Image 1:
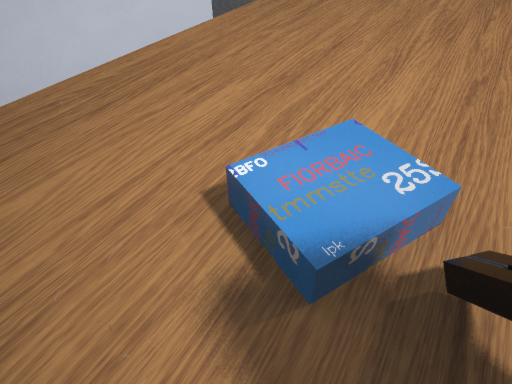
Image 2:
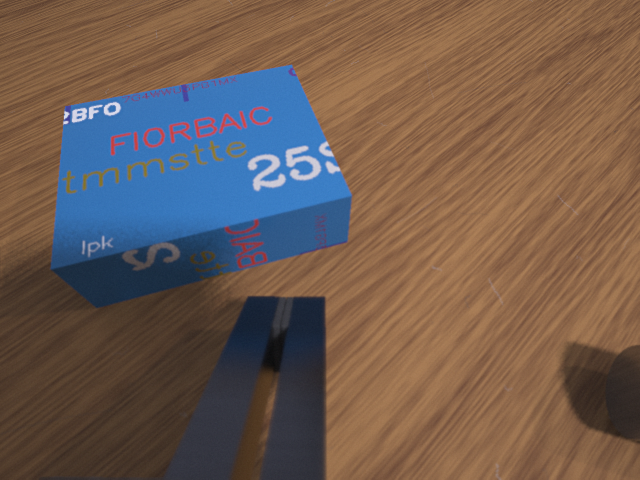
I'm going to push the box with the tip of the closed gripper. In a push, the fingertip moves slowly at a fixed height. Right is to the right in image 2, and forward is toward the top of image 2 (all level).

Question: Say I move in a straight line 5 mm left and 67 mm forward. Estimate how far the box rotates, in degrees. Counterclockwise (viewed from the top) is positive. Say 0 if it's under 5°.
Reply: 35

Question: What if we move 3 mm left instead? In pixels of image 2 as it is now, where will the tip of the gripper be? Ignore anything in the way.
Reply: (276, 317)

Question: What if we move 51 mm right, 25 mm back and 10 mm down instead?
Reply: (485, 426)

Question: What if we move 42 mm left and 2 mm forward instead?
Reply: (133, 312)
